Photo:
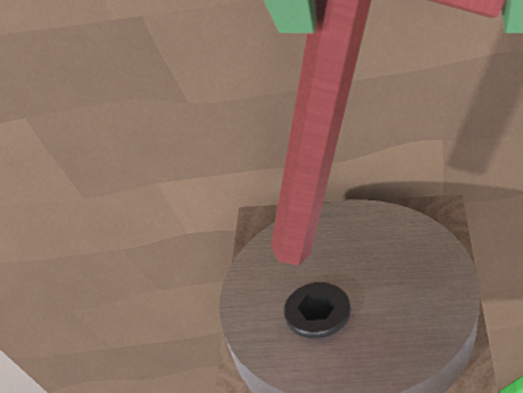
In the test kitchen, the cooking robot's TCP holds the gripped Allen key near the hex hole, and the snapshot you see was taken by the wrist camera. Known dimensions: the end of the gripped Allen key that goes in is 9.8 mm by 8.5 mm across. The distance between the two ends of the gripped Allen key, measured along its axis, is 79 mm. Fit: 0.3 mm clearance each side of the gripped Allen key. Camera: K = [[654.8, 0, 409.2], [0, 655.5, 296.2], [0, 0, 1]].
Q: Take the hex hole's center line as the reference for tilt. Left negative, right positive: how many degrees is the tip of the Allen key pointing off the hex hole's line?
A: -16.0°

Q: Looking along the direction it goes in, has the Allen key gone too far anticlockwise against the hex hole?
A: No

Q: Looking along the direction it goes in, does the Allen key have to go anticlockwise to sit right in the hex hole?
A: Yes

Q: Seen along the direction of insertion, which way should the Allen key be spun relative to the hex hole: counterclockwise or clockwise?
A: It should be spun counterclockwise.

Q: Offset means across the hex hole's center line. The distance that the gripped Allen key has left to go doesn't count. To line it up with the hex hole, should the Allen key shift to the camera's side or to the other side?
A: the camera's side

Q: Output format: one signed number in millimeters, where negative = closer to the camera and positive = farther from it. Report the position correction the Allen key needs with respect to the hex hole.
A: -3.8

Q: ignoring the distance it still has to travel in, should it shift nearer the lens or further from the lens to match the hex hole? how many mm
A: nearer the lens, 3.8 mm

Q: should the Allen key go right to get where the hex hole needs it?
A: yes

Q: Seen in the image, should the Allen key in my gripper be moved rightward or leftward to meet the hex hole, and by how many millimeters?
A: Rightward, 3.8 mm

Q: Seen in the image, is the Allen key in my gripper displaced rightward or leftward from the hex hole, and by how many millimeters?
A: Leftward, 3.8 mm
